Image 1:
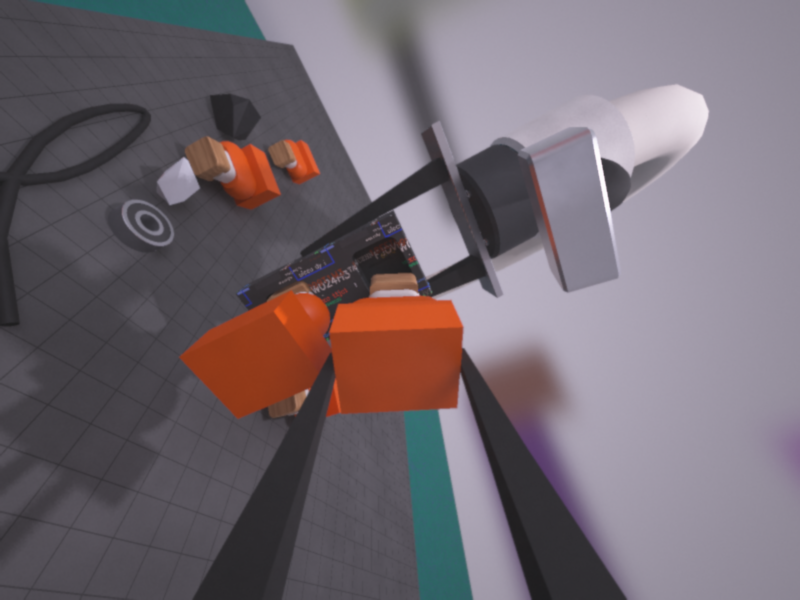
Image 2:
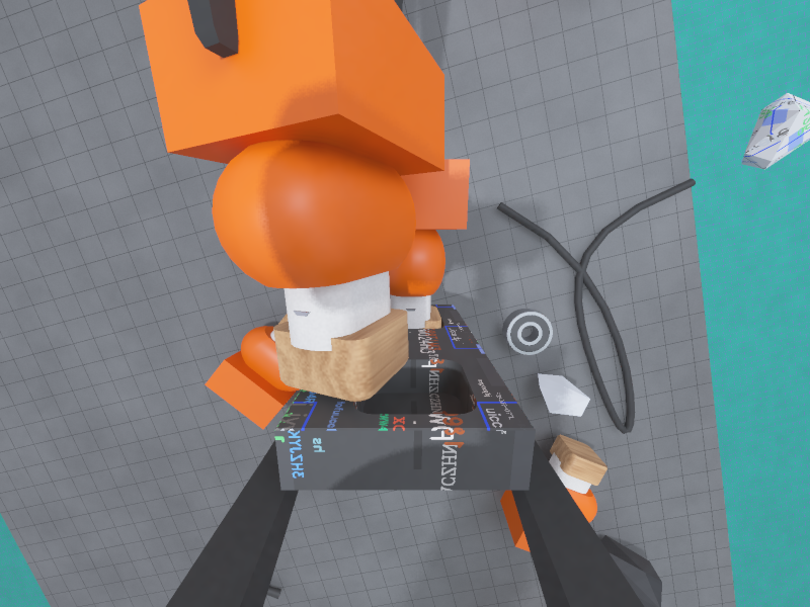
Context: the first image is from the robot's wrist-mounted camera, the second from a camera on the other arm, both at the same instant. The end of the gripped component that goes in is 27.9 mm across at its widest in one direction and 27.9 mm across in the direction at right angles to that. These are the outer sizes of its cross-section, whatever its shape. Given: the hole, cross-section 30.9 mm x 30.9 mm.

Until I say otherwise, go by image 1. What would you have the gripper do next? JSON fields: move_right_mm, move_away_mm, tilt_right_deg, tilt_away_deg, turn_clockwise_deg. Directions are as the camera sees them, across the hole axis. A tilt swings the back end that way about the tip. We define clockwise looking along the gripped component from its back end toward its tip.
{"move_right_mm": -7.8, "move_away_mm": -16.7, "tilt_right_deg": -1, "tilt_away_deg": -2, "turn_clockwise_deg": -24}
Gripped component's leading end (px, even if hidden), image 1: (393, 293)
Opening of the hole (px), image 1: (382, 266)
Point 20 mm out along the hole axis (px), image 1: (381, 277)
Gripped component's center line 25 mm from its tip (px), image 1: (394, 311)
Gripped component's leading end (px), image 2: (348, 370)
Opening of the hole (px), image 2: (414, 382)
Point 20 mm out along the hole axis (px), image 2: (414, 314)
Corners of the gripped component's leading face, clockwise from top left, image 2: (278, 383), (338, 348), (410, 359), (364, 404)
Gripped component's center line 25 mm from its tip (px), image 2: (341, 283)
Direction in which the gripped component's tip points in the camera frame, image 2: [0.03, 0.97, 0.23]
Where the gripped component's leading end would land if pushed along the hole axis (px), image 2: (349, 380)
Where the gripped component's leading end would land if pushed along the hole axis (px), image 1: (393, 291)
